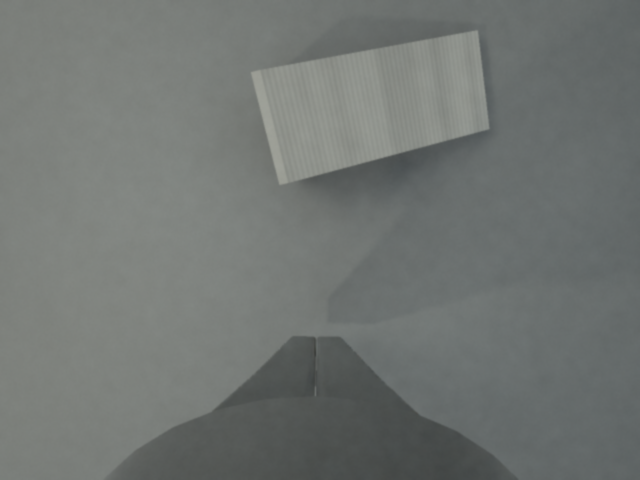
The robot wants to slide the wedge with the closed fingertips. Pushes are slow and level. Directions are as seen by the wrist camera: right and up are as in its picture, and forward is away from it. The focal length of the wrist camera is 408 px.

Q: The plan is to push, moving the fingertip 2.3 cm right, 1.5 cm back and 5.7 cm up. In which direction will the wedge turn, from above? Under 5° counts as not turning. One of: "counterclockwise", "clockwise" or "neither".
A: counterclockwise

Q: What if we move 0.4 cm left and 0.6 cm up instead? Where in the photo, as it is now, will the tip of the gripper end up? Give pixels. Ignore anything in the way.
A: [303, 326]
